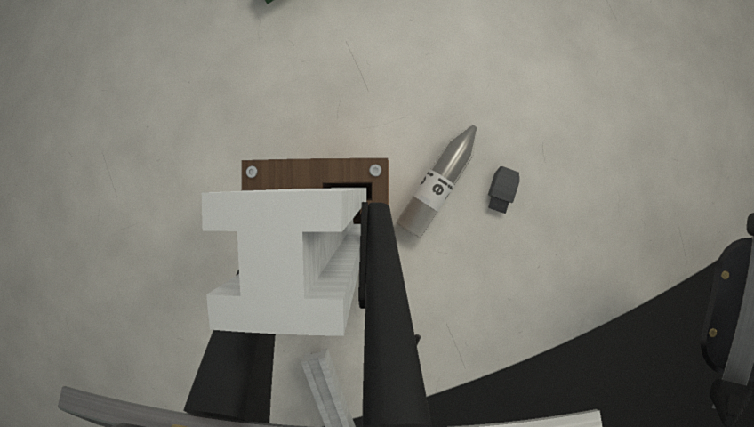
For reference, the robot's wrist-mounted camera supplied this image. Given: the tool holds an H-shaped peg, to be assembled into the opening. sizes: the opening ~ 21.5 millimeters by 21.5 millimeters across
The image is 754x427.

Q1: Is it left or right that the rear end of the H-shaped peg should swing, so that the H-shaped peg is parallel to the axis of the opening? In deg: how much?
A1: 0°
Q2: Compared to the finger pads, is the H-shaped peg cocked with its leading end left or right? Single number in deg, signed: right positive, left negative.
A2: 0
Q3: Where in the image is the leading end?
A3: [341, 212]
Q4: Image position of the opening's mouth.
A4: [347, 207]
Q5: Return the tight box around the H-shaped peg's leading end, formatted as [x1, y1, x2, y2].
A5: [317, 188, 366, 237]
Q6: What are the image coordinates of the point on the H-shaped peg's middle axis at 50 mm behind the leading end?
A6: [324, 225]
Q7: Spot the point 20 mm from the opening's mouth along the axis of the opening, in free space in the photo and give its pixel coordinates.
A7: [342, 210]
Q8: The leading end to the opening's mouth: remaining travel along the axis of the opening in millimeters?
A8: Hard to tell when looking along the axis: probably 15 to 34 mm. A side view would settle it.
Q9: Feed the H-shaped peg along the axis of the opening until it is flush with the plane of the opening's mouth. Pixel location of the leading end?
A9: [346, 209]
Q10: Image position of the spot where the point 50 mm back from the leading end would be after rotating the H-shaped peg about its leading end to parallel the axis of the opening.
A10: [323, 225]
